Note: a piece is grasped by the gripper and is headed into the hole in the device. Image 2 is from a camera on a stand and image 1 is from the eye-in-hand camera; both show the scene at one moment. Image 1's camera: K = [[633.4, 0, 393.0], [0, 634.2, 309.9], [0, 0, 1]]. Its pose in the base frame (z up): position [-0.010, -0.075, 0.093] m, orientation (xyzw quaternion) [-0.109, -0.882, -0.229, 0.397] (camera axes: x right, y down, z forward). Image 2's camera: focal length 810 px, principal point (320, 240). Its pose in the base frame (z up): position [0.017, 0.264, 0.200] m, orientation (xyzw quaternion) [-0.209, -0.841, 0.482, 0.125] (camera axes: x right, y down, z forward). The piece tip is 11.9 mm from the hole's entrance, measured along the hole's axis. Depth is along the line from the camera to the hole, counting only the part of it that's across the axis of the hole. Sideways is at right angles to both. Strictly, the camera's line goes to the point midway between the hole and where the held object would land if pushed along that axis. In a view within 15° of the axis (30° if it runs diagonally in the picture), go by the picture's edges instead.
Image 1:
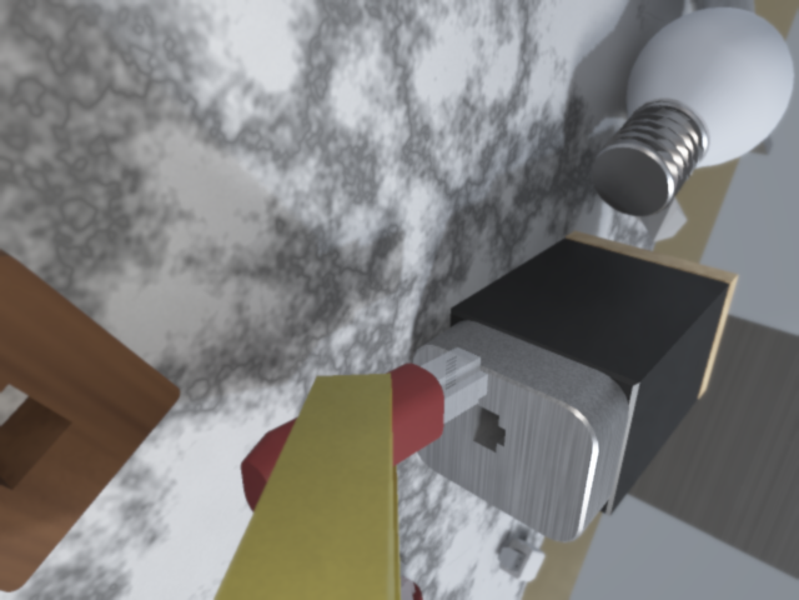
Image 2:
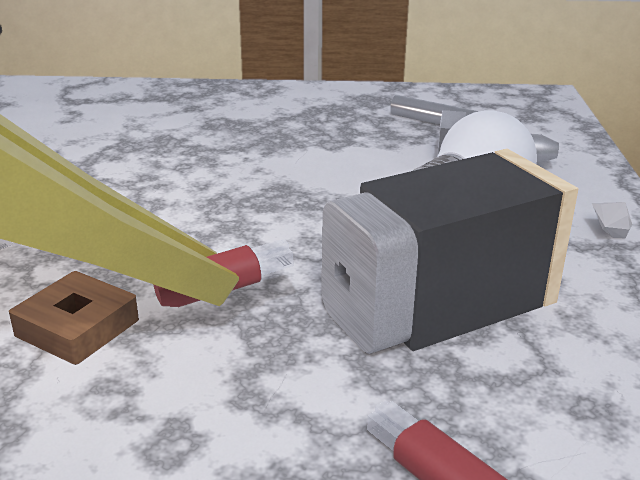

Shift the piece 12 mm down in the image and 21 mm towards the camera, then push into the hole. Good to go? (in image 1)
No. That move goes the wrong way. Swing the piece's rear end 6 degrees down in the image, pivoting on its tip. Turn it 3 degrees clockwise, as seen from its rear end. Move the piece 12 mm down in the image and 21 mm away from the camera. Then slide it straight in.
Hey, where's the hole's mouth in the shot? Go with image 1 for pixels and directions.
(485, 428)
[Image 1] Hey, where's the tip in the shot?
(468, 374)
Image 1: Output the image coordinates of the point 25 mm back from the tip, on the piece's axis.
(387, 419)
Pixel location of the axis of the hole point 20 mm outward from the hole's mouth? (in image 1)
(437, 470)
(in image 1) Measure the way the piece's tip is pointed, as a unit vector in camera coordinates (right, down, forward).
[0.72, -0.30, 0.63]
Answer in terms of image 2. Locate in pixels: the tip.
(288, 252)
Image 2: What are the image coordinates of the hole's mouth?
(342, 277)
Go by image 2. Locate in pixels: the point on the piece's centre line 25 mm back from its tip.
(230, 270)
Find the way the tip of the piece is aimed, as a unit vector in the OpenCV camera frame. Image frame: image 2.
[0.90, -0.27, 0.33]
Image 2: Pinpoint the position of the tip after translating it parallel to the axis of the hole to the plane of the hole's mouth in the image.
(313, 245)
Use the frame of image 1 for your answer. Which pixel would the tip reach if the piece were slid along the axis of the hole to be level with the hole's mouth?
(498, 352)
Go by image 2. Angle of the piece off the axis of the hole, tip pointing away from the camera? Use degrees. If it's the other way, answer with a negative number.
-5
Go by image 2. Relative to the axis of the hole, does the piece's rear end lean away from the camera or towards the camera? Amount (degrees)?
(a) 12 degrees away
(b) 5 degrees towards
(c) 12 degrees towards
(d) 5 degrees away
d
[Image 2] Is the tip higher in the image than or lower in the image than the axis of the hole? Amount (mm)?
15 mm higher
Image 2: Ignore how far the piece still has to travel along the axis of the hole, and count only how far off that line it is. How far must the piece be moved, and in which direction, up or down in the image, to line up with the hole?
15 mm down
